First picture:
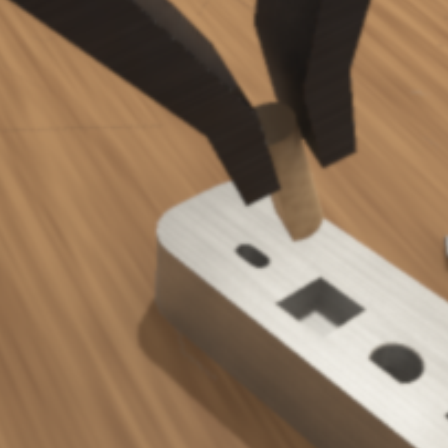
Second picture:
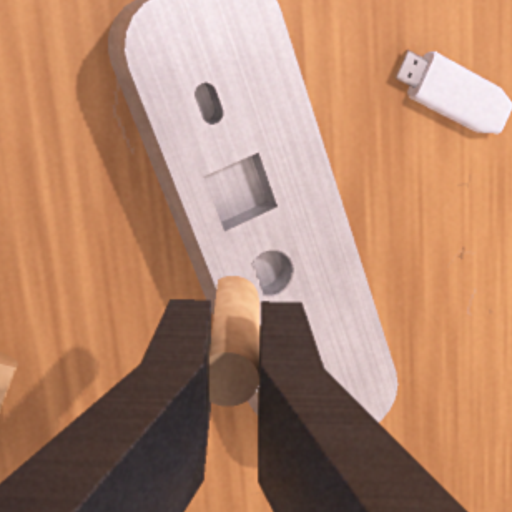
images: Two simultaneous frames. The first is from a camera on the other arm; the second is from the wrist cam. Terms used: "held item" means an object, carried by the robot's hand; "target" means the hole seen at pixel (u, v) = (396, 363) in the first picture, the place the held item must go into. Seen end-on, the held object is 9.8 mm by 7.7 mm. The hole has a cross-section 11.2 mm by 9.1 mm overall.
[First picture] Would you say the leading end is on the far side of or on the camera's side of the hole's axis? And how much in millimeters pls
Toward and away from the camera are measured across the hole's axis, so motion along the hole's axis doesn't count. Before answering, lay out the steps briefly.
The first picture: leading end at (297, 219), hole at (396, 363)
The second picture: leading end at (232, 299), hole at (271, 273)
Let g be the gap along the axis, d the offset away from the first picture's camera, and s the offset to the right in the first picture
s ≈ -23.0 mm
In the first picture it looks 22.1 mm out along the axis: 0.72 g + 0.69 d + 0.05 s = 22.1
In the second picture it looks 8.2 mm across the axis (down is positive): -0.99 d - 0.16 s = 8.2
Solving: g = 36.7 mm, d = -4.6 mm
So: 4.6 mm to the camera's side

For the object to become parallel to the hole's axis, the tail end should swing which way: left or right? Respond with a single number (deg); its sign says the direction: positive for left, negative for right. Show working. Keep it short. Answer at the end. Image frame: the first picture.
Leading end at (297, 219)
20 mm back along its center line: (276, 151)
If it were straight, that would be at (306, 129)
The difference has a component of 25.3 px left
At about 5.7 px/mm, that's 25.3 / 5.7 = 4.4 mm
Its tail end leans asin(4.4 / 20) = 13° that way, so its leading end points right
So: -13

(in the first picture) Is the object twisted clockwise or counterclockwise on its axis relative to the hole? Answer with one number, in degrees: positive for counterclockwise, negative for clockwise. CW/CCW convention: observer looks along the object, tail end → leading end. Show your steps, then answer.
Across its leading end, its midline runs from (278, 228) to (315, 210)
Matched to the hole, that would run from (282, 233) to (311, 206)
So it's rolled about 20° clockwise
So: -20

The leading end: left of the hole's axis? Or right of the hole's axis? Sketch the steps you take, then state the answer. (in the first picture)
Leading end at (297, 219), hole at (396, 363)
Gap along the axis ≈ 36.5 mm
Pushed straight in, it lands at (283, 361)
Its miss has a component of 112.5 px left
Scale that way ≈ 4.88 px/mm
Offset = 112.5 / 4.88 = 23.1 mm
So: left

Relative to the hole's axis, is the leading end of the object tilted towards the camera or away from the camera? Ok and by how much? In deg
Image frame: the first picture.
18° away
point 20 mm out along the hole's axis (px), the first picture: (409, 289)
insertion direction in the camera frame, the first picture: [-0.07, 0.83, 0.55]
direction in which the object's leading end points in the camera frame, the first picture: [0.19, 0.64, 0.74]
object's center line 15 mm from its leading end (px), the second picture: (230, 340)
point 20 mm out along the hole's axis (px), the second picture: (304, 299)
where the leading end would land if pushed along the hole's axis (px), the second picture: (182, 248)

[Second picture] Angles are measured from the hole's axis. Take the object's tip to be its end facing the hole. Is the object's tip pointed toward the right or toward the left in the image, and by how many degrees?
Toward the right, 20°

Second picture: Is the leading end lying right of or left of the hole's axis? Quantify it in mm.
22.0 mm left
